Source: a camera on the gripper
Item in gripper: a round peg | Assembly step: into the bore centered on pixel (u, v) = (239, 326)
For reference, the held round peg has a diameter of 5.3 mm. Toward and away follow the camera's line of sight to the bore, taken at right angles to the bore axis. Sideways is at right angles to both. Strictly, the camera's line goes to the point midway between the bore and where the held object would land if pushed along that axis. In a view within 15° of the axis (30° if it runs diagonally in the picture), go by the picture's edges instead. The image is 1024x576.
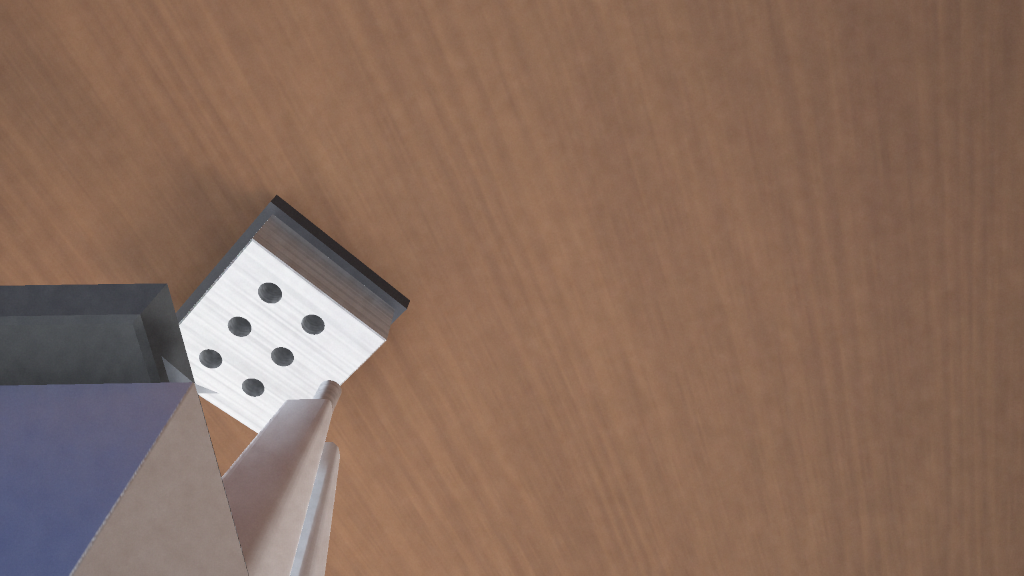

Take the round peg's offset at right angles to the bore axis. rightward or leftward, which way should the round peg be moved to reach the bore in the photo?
leftward
